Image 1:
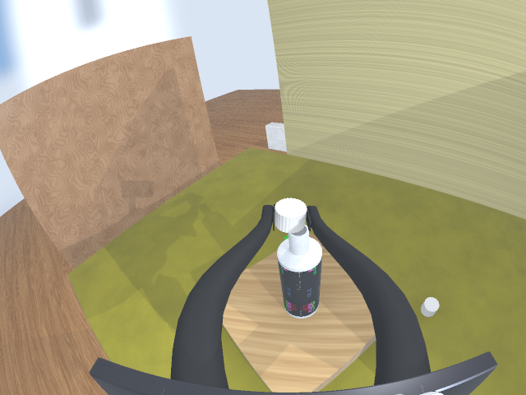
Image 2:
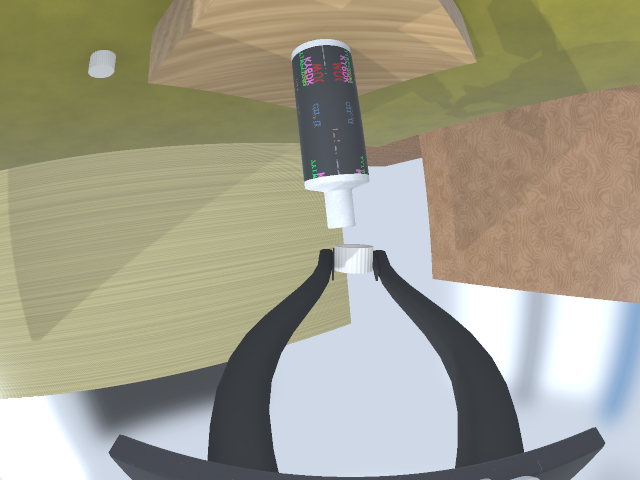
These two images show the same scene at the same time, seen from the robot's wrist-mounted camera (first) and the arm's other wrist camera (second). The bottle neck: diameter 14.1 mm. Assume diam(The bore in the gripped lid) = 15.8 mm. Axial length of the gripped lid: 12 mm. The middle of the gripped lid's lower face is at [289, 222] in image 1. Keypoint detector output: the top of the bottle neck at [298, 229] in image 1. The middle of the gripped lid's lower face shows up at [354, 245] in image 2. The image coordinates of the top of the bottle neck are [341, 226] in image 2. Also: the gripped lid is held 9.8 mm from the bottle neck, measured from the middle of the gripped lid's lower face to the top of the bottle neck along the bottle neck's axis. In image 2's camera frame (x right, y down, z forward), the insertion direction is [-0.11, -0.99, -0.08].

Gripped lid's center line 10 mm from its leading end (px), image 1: [290, 210]
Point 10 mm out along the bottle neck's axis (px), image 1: [297, 218]
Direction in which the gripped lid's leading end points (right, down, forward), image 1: [0.02, 0.82, 0.58]
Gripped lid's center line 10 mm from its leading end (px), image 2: [353, 265]
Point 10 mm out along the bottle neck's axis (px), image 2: [343, 246]
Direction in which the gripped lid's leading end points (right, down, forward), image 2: [0.02, -1.00, -0.09]
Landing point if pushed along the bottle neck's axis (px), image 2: [352, 226]
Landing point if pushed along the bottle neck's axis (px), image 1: [290, 233]

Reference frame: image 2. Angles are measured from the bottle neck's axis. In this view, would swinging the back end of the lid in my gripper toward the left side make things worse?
Yes

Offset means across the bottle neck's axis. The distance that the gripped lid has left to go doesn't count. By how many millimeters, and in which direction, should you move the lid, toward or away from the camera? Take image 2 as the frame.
3.3 mm away from the camera

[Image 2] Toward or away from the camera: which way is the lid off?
Toward the camera
